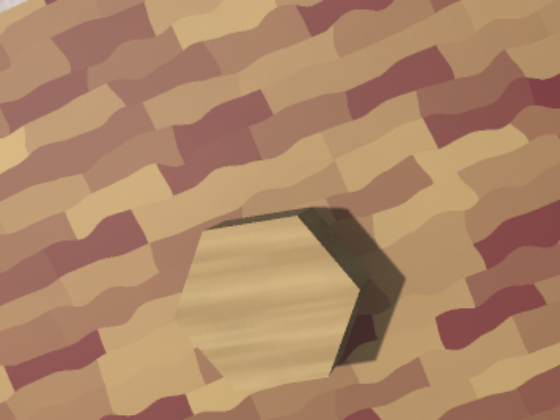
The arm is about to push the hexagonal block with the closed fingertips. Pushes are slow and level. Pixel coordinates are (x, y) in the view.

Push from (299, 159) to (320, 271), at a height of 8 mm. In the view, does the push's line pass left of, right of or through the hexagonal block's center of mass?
Right of it

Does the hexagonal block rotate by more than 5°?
Yes
